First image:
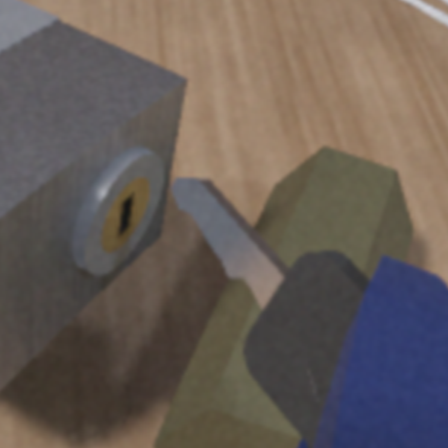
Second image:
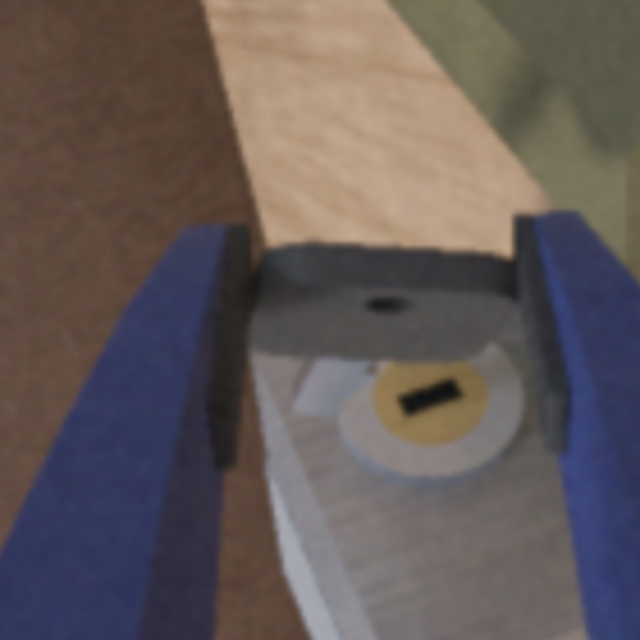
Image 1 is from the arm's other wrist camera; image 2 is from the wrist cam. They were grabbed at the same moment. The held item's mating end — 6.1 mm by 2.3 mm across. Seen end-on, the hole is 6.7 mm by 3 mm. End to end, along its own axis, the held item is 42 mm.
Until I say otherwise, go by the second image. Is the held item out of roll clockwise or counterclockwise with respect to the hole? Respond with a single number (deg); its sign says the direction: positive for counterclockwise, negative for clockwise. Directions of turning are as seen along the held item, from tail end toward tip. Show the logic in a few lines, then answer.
Across its tip, its midline runs from (310,404) to (328,405)
Matched to the hole, that would run from (310,407) to (328,402)
So it's rolled about 19° clockwise
=> -19

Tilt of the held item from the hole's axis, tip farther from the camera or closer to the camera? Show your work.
Tip at (319,404)
30 mm back along its center line: (372,314)
If it were straight, that would be at (298,195)
The difference has a component of 102.3 px closer to the camera
At about 9.61 px/mm, that's 102.3 / 9.61 = 10.6 mm
Its tail end leans asin(10.6 / 30) = 21° that way, so its tip points farther from the camera
=> farther

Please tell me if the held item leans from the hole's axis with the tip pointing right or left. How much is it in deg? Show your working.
Tip at (319,404)
30 mm back along its center line: (372,314)
If it were straight, that would be at (298,195)
The difference has a component of 69.7 px right
At about 12.53 px/mm, that's 69.7 / 12.53 = 5.6 mm
Its tail end leans asin(5.6 / 30) = 11° that way, so its tip points left
=> 11 degrees left

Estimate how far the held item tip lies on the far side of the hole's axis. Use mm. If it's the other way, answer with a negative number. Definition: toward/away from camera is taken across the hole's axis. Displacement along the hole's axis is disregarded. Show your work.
The second image: tip at (319,404), hole at (430,397)
The first image: tip at (180,182), hole at (125,214)
Let g be the gap along the axis, d the offset away from the second image's camera, and s the offset to the right in the second image
s ≈ -11.1 mm
In the second image it looks -0.7 mm out along the axis: 0.57 g + 0.82 d + 0.05 s = -0.7
In the first image it looks 4.3 mm out along the axis: 0.92 g + 0.35 d + 0.17 s = 4.3
Solving: g = 9.2 mm, d = -6.6 mm
=> -6.6

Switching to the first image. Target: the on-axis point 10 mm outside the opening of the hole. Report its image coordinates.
(183,244)

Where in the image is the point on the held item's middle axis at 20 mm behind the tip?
(268,284)

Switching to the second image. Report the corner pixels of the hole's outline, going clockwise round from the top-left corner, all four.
(394,396), (454,376), (465,397), (405,418)

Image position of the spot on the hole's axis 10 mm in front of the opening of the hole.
(430,339)

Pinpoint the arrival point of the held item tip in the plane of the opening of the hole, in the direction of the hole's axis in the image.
(325,456)

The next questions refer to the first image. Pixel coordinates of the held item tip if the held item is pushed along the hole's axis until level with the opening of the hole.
(123,153)

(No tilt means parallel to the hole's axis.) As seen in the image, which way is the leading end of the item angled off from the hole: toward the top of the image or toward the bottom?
top

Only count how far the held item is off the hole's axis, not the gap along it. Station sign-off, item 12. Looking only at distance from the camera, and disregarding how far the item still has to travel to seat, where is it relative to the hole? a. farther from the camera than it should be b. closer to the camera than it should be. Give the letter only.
b

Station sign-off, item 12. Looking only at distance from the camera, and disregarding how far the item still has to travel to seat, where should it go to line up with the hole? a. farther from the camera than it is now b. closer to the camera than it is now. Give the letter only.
a
